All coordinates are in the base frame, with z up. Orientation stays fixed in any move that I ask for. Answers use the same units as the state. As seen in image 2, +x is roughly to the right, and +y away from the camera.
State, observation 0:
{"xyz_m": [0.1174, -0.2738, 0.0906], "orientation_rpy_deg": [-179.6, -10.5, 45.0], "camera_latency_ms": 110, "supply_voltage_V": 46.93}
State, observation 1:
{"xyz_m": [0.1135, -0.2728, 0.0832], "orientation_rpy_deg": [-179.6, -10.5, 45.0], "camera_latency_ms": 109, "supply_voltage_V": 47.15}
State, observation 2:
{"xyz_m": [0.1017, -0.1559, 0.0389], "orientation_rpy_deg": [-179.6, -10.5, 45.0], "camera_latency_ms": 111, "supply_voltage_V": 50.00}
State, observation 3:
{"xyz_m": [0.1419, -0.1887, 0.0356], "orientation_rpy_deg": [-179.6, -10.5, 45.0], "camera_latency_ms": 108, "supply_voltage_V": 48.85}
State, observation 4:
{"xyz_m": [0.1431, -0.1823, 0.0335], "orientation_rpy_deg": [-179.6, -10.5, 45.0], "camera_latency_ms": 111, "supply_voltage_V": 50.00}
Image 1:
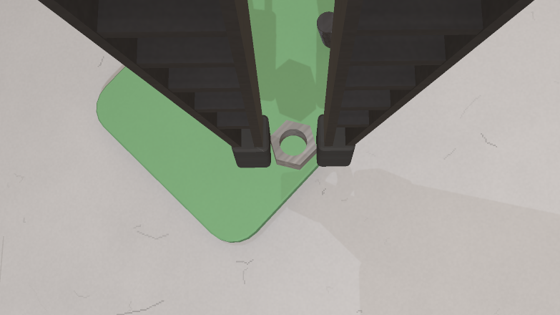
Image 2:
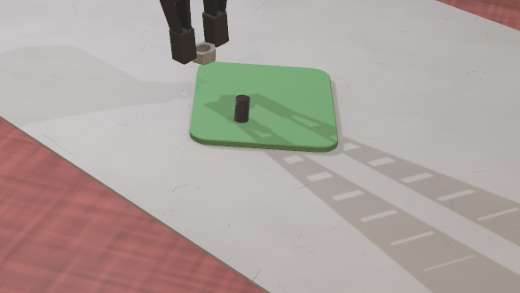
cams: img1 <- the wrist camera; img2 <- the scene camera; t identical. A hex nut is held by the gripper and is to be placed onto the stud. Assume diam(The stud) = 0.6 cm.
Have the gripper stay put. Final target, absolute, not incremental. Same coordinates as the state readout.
[0.1431, -0.1823, 0.0335]
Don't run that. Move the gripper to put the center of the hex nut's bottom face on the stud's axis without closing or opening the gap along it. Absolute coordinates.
[0.1601, -0.2115, 0.0335]
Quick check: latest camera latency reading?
111 ms
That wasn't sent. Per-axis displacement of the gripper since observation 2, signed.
[0.0414, -0.0264, -0.0054]
